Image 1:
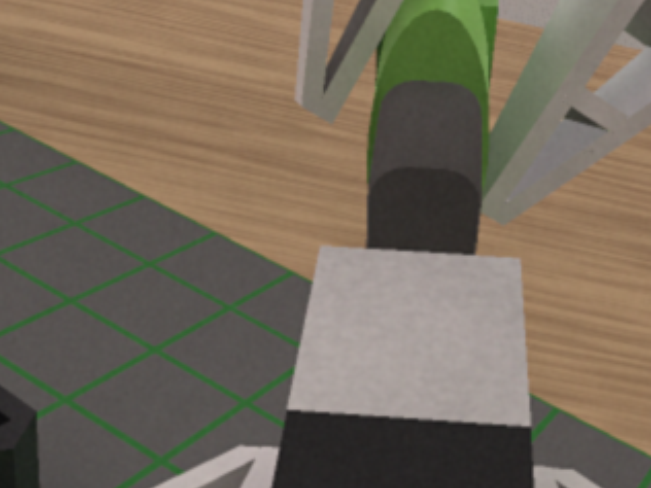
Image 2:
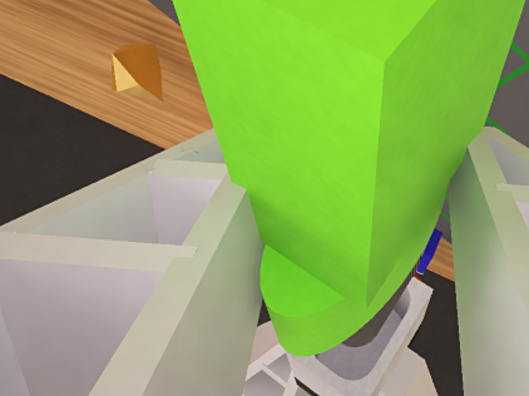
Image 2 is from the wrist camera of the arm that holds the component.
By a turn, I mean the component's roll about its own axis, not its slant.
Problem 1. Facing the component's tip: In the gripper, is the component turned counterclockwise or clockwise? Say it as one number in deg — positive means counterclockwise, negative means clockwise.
+30
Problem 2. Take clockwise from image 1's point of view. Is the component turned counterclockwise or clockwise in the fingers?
Counterclockwise
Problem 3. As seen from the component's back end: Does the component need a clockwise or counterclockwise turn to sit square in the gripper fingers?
Counterclockwise
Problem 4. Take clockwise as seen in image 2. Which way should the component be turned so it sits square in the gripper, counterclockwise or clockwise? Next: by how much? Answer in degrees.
Counterclockwise, 30°
